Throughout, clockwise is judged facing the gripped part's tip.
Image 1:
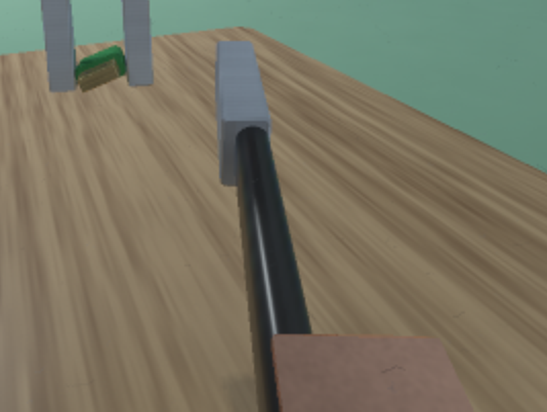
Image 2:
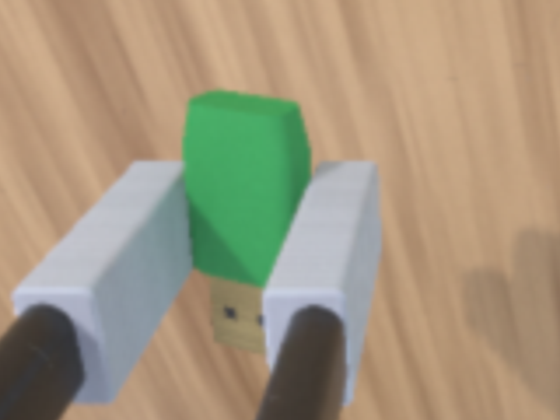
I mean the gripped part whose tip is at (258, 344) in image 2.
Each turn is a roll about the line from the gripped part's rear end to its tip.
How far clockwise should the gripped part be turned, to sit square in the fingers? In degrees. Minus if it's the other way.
19.9

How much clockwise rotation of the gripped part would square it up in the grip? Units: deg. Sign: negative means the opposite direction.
19.9
